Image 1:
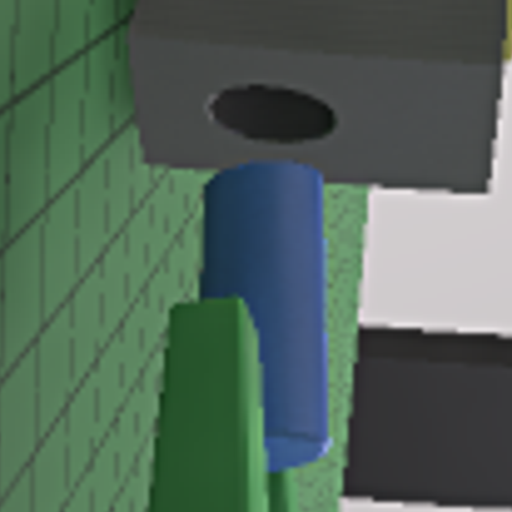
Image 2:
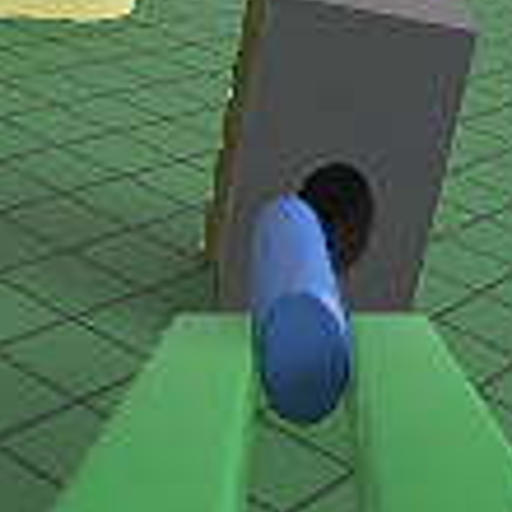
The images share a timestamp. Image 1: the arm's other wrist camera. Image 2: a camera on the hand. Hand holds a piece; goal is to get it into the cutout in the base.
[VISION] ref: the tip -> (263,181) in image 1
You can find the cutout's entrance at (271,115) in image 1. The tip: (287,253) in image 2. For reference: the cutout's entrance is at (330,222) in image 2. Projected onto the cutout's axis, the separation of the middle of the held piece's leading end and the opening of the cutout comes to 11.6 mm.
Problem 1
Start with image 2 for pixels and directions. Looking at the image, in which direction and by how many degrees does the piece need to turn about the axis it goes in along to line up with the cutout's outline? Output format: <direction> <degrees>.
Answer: clockwise 11
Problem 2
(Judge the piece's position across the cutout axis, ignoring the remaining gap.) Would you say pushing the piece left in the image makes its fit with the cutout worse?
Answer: Yes
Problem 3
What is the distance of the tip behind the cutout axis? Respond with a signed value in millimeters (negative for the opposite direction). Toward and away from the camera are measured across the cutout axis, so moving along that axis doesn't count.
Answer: -2.2
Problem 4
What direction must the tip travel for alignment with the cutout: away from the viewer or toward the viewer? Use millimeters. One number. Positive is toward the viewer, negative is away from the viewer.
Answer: -2.2
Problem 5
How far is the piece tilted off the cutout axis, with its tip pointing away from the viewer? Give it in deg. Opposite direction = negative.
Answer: 8
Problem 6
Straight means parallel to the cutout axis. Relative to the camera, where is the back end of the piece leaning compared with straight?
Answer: Toward the camera
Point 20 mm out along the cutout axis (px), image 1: (237,286)
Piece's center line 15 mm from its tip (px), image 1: (261,323)
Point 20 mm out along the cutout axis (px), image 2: (340,314)
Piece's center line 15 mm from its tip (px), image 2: (295,304)
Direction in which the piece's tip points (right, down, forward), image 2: [-0.04, -0.22, 0.97]
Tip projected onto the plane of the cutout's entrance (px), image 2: (285,204)
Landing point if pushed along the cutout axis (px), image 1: (281,84)
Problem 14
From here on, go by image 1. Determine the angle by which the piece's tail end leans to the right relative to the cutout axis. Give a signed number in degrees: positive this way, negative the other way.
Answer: 8
